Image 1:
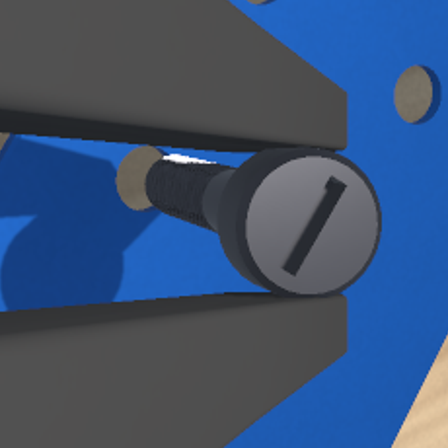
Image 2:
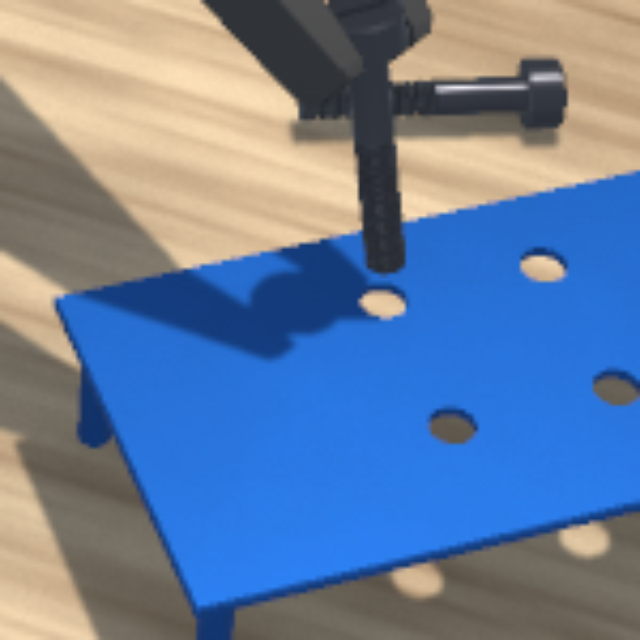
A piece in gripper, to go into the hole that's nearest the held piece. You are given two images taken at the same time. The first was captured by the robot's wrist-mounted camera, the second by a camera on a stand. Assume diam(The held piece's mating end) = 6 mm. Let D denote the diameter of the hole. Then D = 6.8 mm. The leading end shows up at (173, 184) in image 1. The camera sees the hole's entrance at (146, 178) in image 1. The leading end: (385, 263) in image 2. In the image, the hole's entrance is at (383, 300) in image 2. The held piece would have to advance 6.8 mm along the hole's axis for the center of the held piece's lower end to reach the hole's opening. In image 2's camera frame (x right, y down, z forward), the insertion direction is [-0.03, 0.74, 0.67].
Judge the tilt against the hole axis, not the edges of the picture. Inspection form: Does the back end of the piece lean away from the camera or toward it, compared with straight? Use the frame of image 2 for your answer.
The back end leans 10° away from the camera.

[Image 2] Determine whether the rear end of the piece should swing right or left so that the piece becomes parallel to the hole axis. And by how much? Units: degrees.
Right, 11°

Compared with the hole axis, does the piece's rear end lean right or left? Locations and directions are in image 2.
Left

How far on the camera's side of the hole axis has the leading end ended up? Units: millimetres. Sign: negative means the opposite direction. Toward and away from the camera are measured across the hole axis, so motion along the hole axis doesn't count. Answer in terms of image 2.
-0.6

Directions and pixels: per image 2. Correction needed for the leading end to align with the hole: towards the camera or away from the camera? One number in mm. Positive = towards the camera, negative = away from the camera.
0.6

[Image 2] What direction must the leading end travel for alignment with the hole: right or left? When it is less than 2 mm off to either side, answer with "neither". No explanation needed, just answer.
neither
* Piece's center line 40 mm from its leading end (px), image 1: (304, 223)
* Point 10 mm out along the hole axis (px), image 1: (195, 191)
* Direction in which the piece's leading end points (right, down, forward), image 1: [-0.41, -0.10, 0.91]
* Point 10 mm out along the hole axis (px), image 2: (390, 250)
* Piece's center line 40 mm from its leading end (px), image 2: (363, 20)
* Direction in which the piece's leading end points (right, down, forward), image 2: [0.12, 0.86, 0.50]
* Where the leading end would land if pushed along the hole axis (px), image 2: (381, 296)
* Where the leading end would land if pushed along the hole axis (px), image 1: (140, 176)
